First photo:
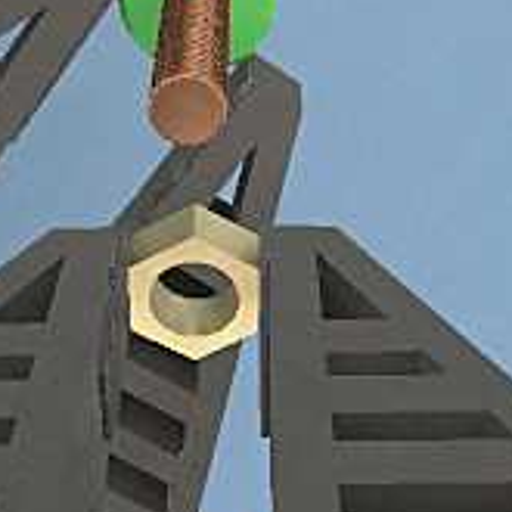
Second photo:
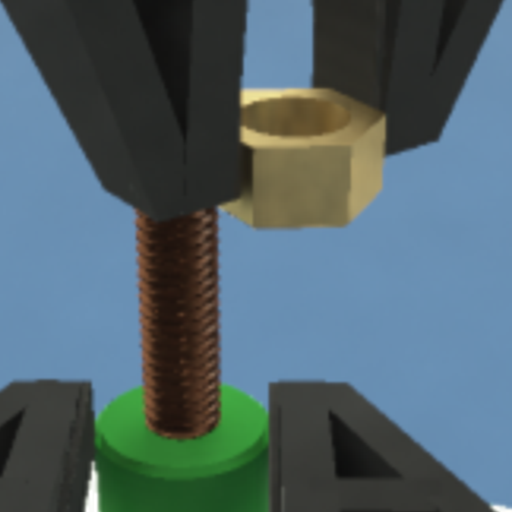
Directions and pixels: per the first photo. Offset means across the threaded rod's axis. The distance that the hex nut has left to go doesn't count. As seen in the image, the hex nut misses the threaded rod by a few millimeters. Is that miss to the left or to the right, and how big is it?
To the right, 1.6 mm

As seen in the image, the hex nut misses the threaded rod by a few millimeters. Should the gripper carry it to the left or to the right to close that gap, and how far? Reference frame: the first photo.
To the left, 1.6 mm

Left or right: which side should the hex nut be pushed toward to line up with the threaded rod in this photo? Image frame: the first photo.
left

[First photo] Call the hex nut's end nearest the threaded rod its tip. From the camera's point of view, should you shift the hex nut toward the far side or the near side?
The near side

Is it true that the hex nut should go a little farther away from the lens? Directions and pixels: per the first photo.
No

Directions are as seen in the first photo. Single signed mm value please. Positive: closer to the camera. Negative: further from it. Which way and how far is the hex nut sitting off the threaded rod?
-12.4
